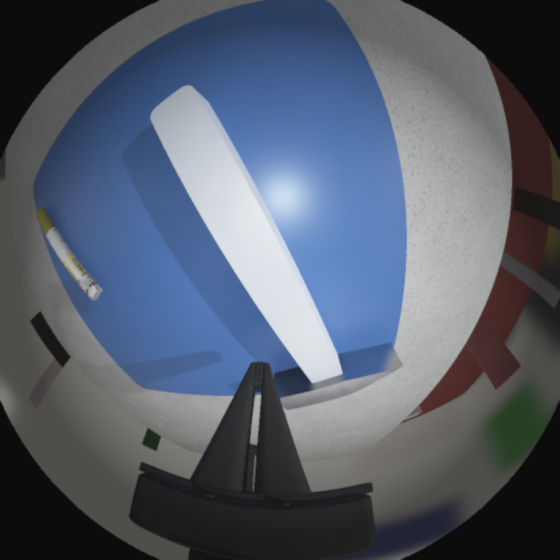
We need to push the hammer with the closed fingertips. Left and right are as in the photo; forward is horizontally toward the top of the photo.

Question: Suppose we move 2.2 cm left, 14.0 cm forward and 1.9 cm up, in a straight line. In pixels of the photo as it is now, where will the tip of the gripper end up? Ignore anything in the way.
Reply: (175, 129)

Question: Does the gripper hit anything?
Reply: No.
